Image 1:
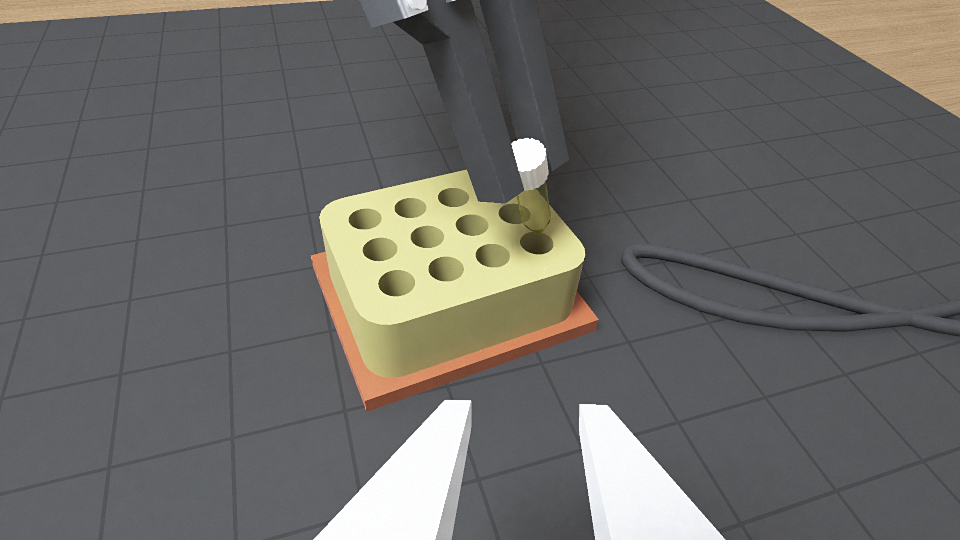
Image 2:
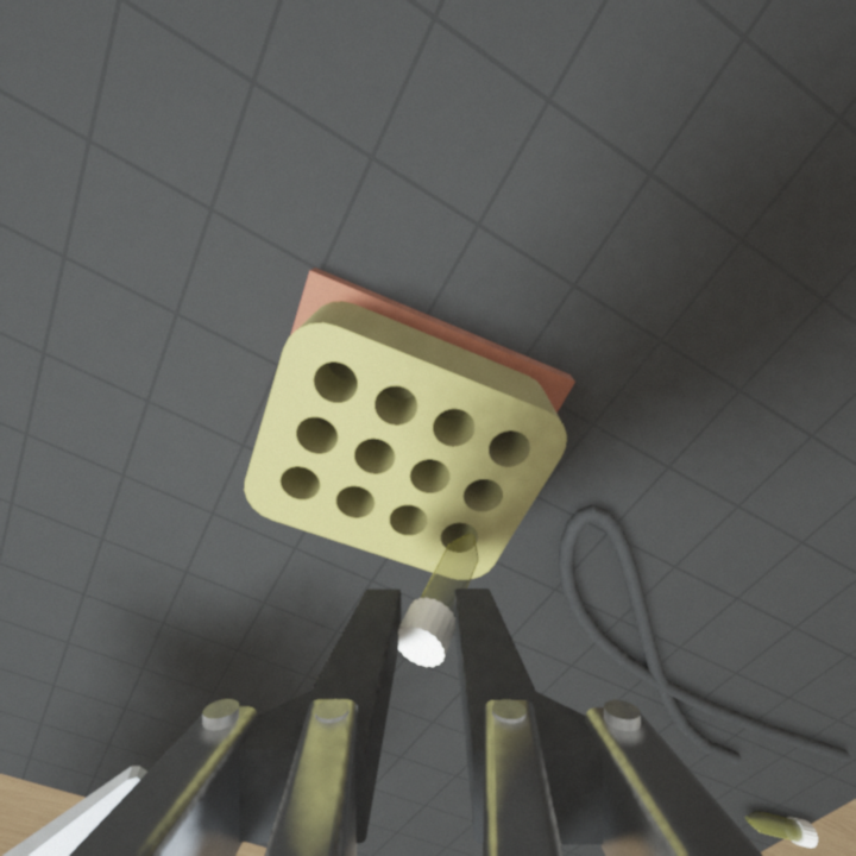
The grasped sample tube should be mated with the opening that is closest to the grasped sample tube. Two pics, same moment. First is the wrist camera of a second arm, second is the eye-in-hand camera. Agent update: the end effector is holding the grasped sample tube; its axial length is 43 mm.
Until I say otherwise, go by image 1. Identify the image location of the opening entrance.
(536, 242)

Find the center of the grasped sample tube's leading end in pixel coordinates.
(538, 231)

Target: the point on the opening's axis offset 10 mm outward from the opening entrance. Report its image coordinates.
(540, 221)

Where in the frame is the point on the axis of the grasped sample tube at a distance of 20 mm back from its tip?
(532, 199)

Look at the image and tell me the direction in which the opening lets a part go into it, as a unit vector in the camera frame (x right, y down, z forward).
[-0.05, 0.71, 0.71]

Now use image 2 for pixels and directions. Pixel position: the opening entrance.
(459, 537)

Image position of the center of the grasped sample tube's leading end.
(470, 536)

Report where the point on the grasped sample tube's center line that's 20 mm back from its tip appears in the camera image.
(450, 580)

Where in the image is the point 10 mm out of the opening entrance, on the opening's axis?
(460, 559)

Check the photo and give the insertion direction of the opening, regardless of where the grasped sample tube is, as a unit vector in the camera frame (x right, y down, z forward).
[0.01, -0.44, 0.90]

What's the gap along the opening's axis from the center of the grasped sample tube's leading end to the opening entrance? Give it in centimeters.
0.2 cm

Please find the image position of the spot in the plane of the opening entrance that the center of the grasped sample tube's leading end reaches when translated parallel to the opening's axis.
(470, 532)

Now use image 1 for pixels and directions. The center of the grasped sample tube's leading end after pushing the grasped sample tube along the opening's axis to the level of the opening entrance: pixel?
(538, 235)

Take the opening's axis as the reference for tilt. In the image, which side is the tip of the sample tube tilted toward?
Right

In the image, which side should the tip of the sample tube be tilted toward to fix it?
Left

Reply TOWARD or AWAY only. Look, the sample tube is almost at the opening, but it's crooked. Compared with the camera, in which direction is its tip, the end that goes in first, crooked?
AWAY

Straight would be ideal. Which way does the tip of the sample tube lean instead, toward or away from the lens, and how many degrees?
Away from the lens, 18°

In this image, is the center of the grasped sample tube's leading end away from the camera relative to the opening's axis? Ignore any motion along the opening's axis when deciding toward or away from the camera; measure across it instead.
yes

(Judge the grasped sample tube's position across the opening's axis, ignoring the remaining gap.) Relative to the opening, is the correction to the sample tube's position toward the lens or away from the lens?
Toward the lens
